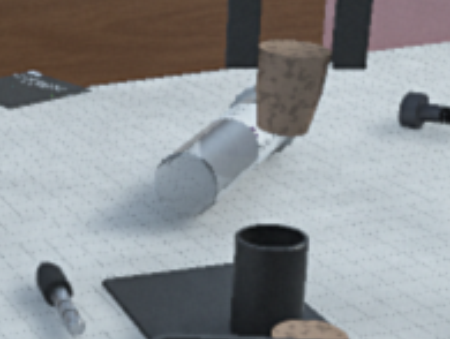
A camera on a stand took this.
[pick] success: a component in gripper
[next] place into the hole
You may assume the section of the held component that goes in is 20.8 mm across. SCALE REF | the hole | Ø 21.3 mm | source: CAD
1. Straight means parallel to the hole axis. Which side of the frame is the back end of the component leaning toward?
Right
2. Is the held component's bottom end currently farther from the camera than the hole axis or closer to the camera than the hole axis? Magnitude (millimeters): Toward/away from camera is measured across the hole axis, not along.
farther, 0.9 mm
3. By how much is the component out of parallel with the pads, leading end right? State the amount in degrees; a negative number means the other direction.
-5
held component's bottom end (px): (282, 128)
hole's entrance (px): (271, 236)
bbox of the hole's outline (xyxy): [239, 224, 304, 248]
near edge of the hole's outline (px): (271, 248)
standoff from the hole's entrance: 37.1 mm
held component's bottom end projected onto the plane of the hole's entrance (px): (274, 235)
